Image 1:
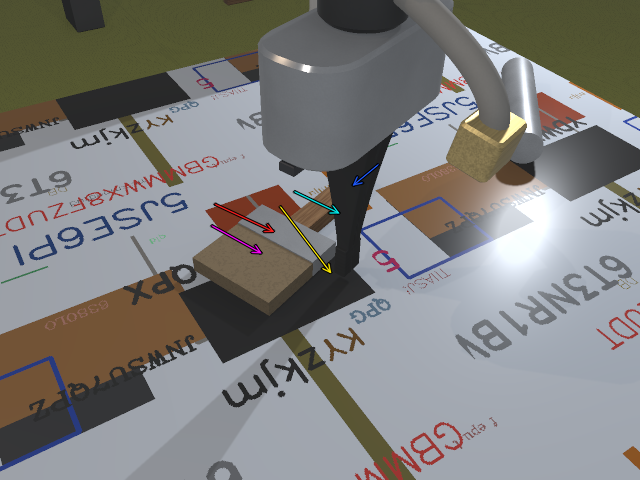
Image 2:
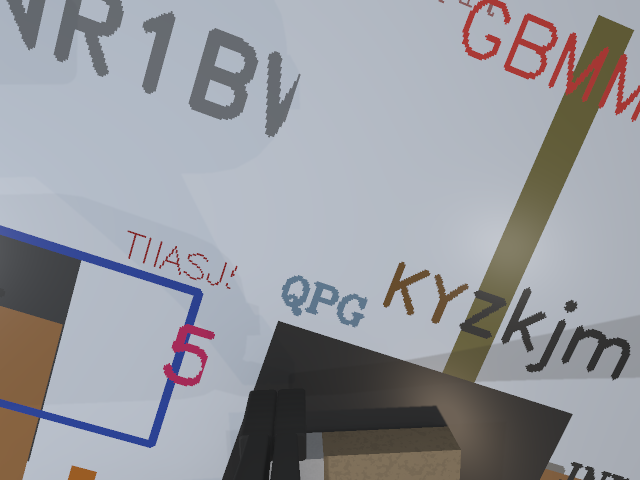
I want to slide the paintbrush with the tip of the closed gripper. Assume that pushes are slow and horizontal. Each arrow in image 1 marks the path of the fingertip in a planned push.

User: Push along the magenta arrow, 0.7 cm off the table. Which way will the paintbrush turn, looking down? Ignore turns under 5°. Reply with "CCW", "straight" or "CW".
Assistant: CCW

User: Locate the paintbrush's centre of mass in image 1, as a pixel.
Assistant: (287, 238)
